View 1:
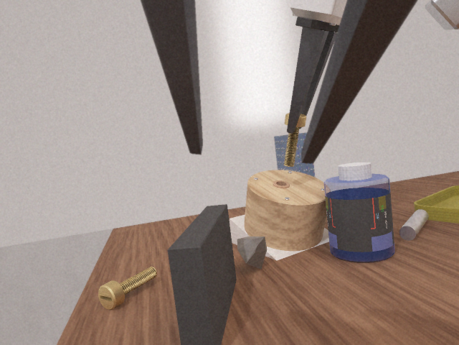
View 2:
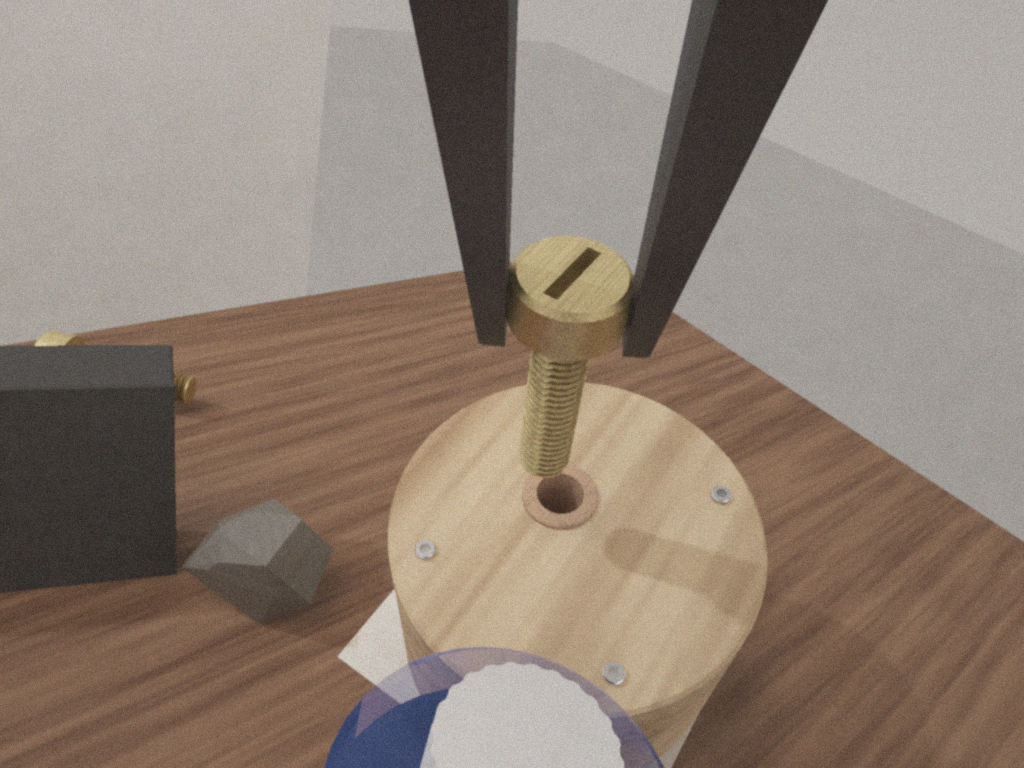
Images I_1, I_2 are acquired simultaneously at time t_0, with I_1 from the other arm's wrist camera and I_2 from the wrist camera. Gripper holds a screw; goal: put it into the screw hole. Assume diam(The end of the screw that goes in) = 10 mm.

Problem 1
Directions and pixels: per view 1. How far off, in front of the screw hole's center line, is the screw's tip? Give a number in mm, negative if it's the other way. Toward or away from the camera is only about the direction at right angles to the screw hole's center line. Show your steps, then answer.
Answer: View 1: tip at (289, 165), screw hole at (281, 183)
View 2: tip at (543, 458), screw hole at (560, 493)
Let g be the gap along the axis, d the offset away from view 1's camera, and s the offset to the right in view 1
s ≈ 5.0 mm
In view 1 it looks 18.3 mm out along the axis: 0.92 g + 0.39 d = 18.3
In view 2 it looks -4.2 mm across the axis (right is positive): 0.93 d + 0.38 s = -4.2
Solving: g = 22.7 mm, d = -6.6 mm
=> 6.6
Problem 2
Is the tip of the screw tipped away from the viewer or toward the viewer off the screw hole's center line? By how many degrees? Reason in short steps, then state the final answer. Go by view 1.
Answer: If it were straight, the screw would be seen about 70° from end-on
It's seen about 71° from end-on
Its rear end leans 71 - 70 = 1° away from the viewer, so its tip points toward the viewer
=> toward, 1°
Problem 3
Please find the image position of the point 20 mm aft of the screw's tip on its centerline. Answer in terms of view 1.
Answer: (291, 145)
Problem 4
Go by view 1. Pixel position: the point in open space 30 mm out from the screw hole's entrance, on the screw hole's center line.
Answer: (284, 155)
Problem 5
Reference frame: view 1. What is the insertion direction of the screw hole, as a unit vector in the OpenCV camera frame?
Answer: [-0.06, 0.92, 0.38]
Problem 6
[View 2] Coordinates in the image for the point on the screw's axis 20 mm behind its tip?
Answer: (554, 393)
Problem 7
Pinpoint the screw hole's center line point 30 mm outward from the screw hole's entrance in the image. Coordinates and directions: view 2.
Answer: (572, 410)
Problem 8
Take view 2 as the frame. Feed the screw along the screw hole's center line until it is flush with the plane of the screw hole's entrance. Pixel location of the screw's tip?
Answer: (537, 517)
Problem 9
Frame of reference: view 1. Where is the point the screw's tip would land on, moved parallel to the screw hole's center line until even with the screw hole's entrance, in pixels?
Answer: (286, 186)
